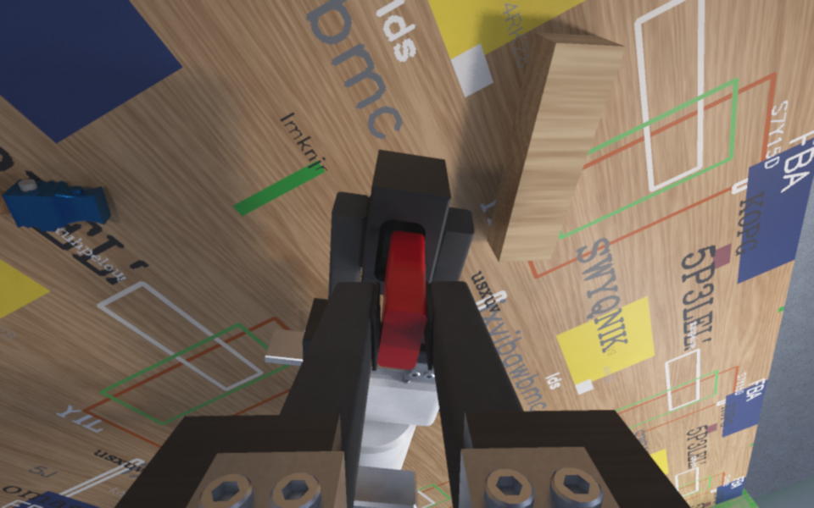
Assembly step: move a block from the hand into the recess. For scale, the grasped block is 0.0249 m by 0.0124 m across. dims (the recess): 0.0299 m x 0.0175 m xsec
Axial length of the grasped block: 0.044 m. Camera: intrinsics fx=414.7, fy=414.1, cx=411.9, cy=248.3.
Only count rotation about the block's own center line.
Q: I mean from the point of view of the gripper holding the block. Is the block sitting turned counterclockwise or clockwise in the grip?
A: clockwise
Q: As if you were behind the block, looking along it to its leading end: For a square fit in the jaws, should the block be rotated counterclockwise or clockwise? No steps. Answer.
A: counterclockwise
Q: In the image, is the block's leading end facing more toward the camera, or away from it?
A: away
